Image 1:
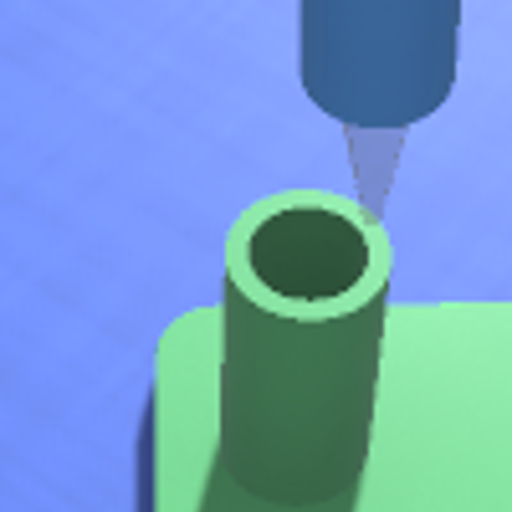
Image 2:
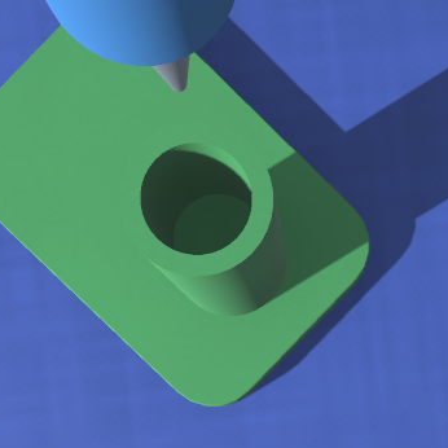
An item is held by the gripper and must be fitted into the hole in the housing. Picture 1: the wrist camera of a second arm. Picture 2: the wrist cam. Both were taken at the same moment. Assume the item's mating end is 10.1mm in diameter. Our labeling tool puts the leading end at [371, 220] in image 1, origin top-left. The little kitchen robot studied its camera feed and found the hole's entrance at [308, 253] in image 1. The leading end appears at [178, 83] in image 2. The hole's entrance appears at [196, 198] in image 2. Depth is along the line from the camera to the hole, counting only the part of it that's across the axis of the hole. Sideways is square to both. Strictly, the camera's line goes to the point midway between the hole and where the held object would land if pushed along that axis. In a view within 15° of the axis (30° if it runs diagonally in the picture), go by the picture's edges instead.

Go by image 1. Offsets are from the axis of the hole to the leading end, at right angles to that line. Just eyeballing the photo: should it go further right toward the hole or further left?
It should go further left.
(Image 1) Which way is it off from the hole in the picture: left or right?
Right
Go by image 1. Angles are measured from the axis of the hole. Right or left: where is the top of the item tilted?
left
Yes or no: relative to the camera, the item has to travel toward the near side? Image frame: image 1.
No
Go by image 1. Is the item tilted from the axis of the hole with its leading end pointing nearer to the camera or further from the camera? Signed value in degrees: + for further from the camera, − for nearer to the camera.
1
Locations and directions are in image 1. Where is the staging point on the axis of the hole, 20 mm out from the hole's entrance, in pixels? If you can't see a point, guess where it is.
[315, 150]
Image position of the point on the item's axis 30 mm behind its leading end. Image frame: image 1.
[378, 53]
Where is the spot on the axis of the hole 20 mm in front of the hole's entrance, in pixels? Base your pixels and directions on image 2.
[170, 152]
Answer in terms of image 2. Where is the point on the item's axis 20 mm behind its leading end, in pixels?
[152, 4]
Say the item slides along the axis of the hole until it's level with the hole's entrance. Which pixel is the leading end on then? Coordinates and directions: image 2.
[197, 127]
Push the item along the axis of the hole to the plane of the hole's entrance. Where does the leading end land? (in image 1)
[363, 296]
